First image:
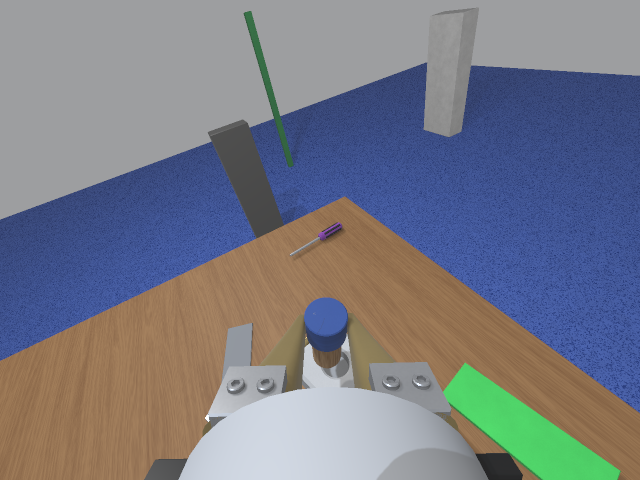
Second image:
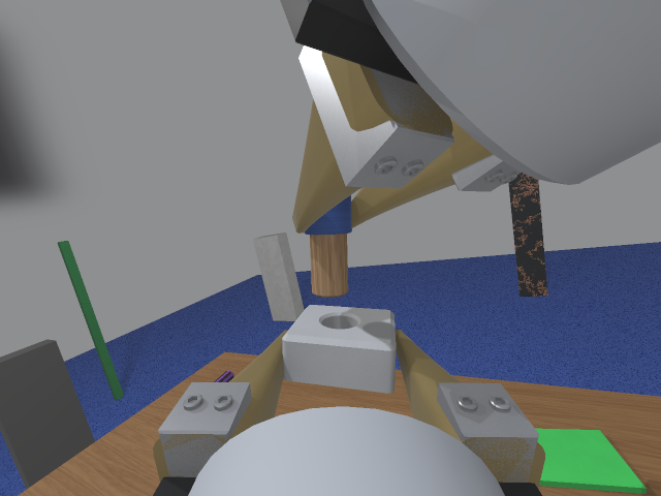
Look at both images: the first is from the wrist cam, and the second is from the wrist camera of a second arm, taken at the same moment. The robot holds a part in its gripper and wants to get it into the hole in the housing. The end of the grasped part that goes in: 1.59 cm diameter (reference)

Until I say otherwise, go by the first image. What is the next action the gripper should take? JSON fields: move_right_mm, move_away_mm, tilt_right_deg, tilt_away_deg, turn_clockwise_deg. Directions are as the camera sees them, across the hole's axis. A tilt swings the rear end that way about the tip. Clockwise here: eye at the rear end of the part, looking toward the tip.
{"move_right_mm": 5.3, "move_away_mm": 0.4, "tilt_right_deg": 0, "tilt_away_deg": -3, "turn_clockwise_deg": 0}

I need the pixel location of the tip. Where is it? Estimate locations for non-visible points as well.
(326, 354)

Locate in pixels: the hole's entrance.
(335, 362)

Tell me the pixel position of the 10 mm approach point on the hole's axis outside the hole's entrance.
(336, 356)

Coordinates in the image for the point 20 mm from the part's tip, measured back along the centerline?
(326, 338)

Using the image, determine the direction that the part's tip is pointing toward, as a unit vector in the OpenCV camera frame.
[0.03, 0.70, 0.71]

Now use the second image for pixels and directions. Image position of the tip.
(330, 293)

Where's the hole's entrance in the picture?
(339, 320)

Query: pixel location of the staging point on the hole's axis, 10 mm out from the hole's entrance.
(339, 298)

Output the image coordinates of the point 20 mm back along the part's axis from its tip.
(328, 247)

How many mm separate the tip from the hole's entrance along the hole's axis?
13.7 mm

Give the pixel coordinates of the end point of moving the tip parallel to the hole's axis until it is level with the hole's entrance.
(330, 322)

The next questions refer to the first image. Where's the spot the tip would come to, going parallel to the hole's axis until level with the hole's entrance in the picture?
(327, 363)

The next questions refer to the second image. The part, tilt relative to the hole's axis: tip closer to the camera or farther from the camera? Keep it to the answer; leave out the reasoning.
Closer

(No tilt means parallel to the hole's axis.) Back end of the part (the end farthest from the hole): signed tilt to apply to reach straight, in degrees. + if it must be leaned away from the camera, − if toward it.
-2.7°
